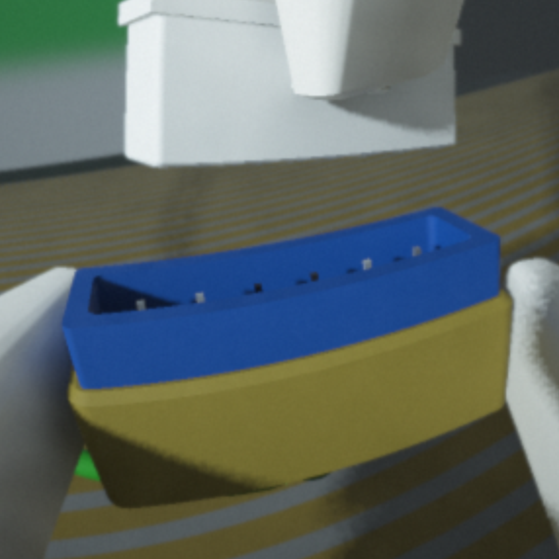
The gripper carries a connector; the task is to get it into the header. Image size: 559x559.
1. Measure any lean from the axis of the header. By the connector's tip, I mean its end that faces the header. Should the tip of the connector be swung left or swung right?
It should be swung right.

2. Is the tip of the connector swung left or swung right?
It's swung left.

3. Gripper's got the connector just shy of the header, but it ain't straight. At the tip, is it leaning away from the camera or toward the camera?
Toward

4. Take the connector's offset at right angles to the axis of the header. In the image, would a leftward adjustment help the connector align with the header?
Yes

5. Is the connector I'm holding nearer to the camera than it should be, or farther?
It's farther than it should be.

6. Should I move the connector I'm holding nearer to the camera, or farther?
I should move it nearer.
